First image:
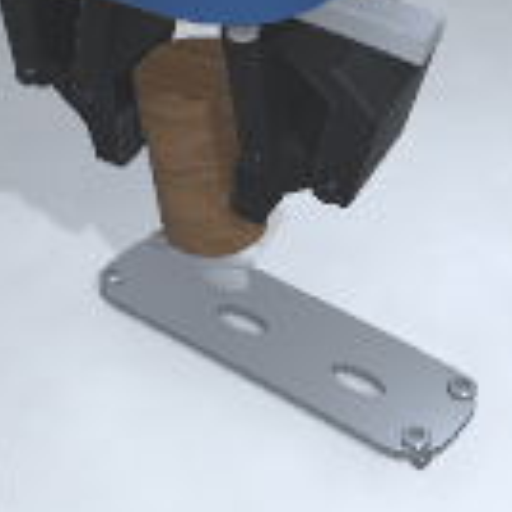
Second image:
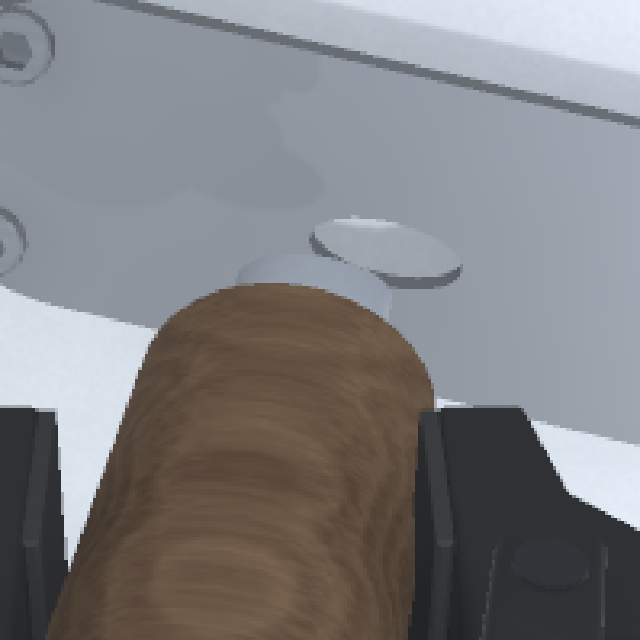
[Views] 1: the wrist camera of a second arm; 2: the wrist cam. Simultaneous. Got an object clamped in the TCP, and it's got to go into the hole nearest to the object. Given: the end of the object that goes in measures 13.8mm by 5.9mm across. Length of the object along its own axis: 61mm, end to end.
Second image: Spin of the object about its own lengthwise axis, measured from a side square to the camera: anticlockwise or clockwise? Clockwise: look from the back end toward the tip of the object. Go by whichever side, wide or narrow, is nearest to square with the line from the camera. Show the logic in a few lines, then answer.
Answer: Across its tip, its midline runs from [244, 272] to [386, 292]
Square to the camera, that would run from [245, 265] to [385, 299]
So it's rolled about 6° anticlockwise
So: anticlockwise
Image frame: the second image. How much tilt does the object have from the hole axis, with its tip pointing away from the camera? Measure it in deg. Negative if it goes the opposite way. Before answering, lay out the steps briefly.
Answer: If it were straight, the object would be seen about 25° from end-on
It's seen about 33° from end-on
Its back end leans 33 - 25 = 8° further from the camera, so its tip points nearer to the camera
So: -8
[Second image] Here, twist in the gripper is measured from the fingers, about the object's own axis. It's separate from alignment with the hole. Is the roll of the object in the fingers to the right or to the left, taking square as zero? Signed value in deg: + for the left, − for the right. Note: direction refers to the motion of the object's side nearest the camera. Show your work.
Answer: Across its tip, its midline runs from [244, 272] to [386, 292]
Square in the fingers, that would run from [244, 276] to [387, 288]
So it's rolled about 4° to the right
So: -4
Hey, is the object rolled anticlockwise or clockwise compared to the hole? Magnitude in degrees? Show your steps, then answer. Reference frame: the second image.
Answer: Across its tip, its midline runs from [244, 272] to [386, 292]
Matched to the hole, that would run from [245, 266] to [385, 298]
So it's rolled about 6° anticlockwise
So: anticlockwise, 6°
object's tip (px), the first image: [223, 279]
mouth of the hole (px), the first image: [242, 318]
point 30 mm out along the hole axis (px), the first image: [239, 217]
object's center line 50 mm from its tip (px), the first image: [199, 109]
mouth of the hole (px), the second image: [385, 254]
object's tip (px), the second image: [315, 282]
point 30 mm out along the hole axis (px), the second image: [352, 403]
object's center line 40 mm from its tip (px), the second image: [245, 573]
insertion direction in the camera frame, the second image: [0.15, -0.47, 0.87]
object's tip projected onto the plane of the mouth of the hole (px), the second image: [327, 240]
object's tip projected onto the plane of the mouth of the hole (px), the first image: [224, 309]
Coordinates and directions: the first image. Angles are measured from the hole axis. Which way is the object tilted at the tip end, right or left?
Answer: Right
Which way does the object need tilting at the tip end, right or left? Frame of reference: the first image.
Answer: Left
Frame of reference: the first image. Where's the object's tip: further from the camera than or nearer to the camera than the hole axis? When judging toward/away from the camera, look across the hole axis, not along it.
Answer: further
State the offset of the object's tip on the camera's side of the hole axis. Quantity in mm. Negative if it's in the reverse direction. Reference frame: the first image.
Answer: -3.6
